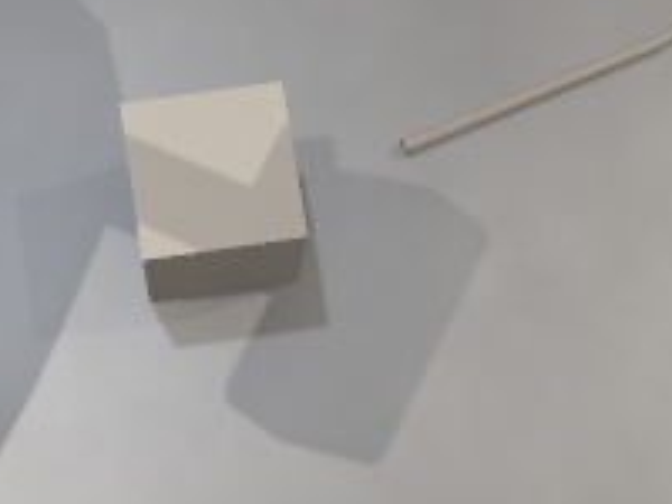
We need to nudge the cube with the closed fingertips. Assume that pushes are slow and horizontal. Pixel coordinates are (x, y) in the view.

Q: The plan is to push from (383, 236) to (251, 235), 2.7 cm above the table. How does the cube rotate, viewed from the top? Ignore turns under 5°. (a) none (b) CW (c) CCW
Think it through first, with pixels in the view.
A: In the view, it goes mostly left.
The center of mass is at (212, 196). Projected to the push's height, it's at (212, 181).
The push's line passes below the center of mass.
Pushing left, below the center of mass, turns it clockwise.
Answer: b
